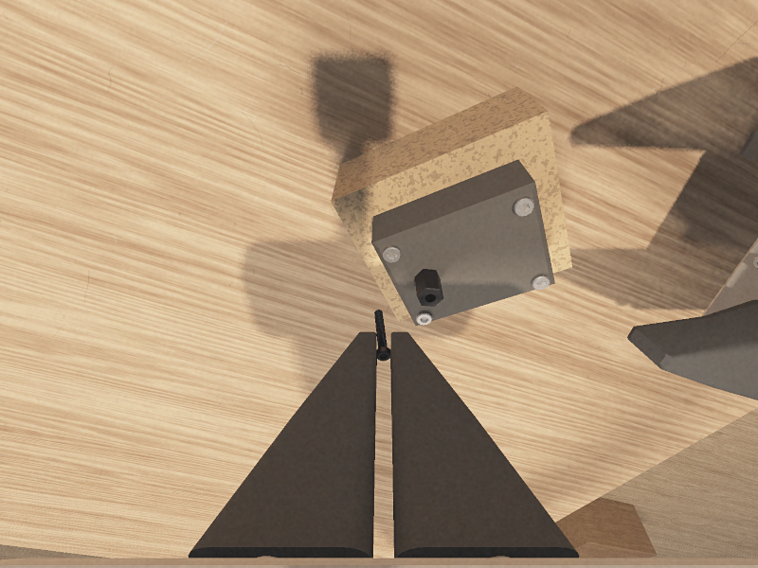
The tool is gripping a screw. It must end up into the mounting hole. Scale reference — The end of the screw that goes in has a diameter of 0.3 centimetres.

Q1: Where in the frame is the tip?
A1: [378, 312]
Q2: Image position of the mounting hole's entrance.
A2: [430, 298]
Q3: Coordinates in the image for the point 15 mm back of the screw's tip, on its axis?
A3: [382, 343]
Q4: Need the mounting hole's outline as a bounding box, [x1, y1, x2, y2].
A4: [425, 294, 435, 302]
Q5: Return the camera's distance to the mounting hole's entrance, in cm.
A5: 13.5 cm
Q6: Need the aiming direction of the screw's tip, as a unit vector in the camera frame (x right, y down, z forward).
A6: [-0.09, -0.62, 0.78]
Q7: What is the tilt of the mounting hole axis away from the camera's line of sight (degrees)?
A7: 40.5
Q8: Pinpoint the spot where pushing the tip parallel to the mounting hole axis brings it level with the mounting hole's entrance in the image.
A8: [378, 307]
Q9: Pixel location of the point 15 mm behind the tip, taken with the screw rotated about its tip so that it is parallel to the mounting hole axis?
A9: [377, 344]
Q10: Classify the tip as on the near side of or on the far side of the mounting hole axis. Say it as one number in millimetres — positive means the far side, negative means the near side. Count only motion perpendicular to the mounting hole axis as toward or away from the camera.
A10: 2.8
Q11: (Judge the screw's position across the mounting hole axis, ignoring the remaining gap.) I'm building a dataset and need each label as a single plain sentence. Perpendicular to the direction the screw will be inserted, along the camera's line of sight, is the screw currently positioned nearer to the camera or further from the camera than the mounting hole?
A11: It is positioned further from the camera.
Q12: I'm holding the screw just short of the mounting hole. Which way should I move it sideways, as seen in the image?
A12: Right.
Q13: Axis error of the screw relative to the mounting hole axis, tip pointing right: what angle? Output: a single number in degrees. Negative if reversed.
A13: -5.4
